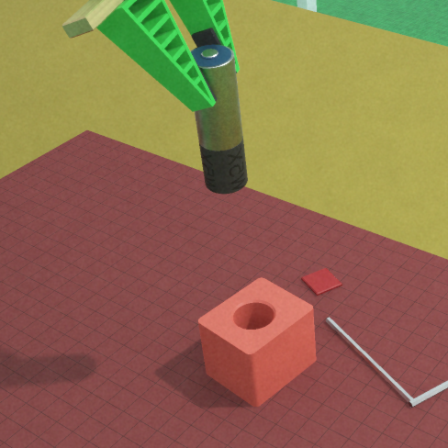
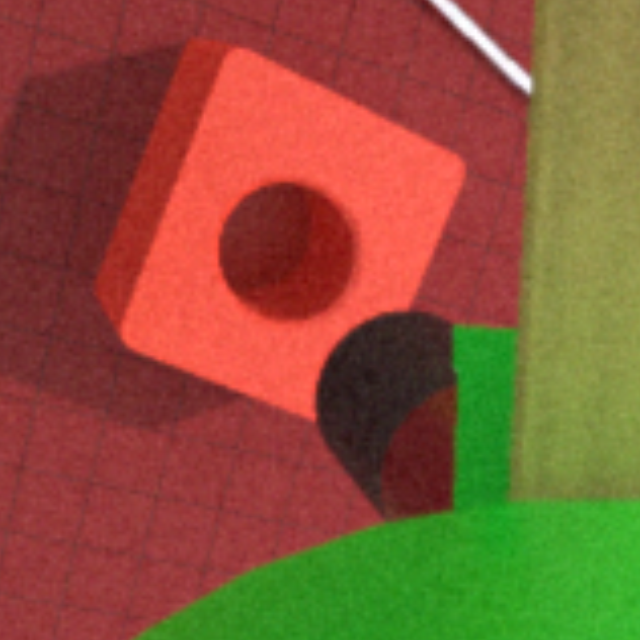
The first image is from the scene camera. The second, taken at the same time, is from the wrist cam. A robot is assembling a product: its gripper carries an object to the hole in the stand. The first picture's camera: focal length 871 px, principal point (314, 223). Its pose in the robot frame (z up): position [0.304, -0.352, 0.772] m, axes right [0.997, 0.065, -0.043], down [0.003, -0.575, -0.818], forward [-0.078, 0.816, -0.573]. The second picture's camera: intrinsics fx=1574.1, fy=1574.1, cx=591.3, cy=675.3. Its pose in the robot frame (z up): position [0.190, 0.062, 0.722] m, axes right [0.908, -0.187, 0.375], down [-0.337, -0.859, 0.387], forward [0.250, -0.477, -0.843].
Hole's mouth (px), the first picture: (253, 314)
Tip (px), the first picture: (226, 181)
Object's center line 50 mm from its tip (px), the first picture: (215, 94)
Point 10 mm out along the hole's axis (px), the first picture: (251, 300)
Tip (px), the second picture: (401, 396)
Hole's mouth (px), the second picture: (289, 254)
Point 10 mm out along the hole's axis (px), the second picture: (302, 264)
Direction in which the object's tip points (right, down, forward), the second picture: [-0.40, -0.46, 0.79]
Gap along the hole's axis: 87.1 mm
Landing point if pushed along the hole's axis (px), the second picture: (256, 270)
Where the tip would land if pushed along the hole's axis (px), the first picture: (242, 315)
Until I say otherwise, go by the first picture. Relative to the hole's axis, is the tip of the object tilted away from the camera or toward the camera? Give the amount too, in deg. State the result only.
Away, 5.4°
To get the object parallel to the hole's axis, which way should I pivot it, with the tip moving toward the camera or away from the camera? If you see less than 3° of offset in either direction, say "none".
Toward
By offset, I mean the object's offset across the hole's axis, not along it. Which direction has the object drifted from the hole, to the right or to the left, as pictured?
It has drifted to the left.
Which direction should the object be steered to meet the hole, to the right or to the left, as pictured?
It should be steered to the right.
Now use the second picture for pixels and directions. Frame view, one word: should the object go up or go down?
up
